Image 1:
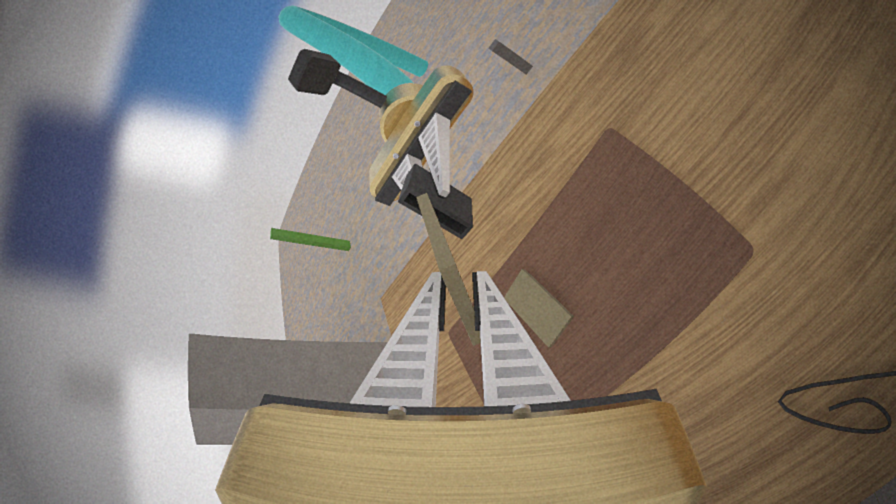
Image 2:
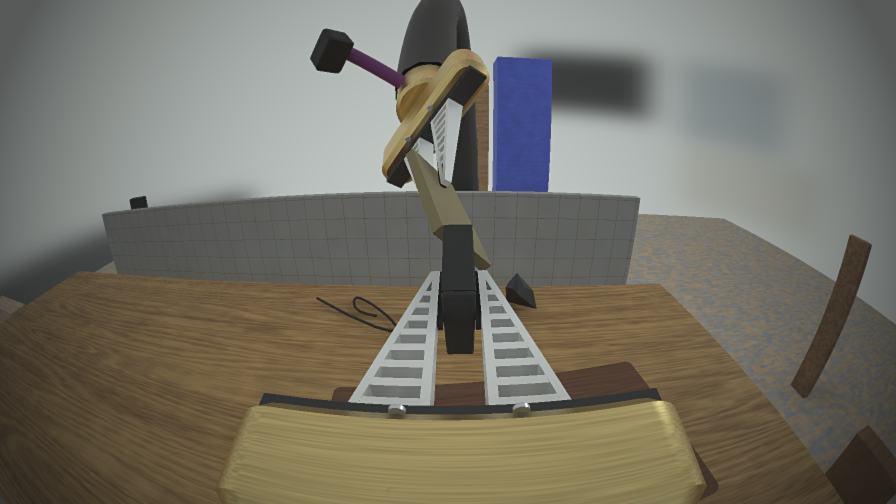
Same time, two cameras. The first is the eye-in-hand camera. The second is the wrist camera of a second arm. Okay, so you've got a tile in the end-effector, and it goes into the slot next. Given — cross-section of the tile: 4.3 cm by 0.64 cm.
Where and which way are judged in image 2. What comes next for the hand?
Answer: Swing the tile's tail end 14.8° right and 4.7° towards the camera, pivoting on its leading end. Roll it 36.4° counterclockwise, as seen from its tail end. Move the tile 2.8 mm left and 1.3 mm towards the camera. Then guide it straight in.

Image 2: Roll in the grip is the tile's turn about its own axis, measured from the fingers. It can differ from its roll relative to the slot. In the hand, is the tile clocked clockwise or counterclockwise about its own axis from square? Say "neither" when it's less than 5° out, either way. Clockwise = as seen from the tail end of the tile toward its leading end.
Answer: counterclockwise
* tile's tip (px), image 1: [434, 225]
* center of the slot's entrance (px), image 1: [436, 214]
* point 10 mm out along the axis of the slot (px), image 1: [435, 222]
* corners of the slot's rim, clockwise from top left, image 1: [409, 192], [467, 227], [461, 234], [403, 201]
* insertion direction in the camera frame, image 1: [0.03, -0.61, 0.80]
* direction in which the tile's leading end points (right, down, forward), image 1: [-0.18, -0.46, 0.87]
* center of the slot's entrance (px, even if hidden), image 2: [458, 261]
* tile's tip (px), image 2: [464, 250]
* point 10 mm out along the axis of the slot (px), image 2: [458, 246]
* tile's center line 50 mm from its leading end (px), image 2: [441, 197]
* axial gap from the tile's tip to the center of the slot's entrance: 8.2 mm
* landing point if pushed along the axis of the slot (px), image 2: [464, 263]
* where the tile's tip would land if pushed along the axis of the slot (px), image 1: [435, 218]

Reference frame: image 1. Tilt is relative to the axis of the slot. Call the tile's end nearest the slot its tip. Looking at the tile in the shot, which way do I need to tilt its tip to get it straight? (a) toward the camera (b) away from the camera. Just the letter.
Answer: a

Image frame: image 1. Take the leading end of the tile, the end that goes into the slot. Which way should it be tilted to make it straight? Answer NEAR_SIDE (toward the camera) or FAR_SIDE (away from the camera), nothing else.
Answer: NEAR_SIDE
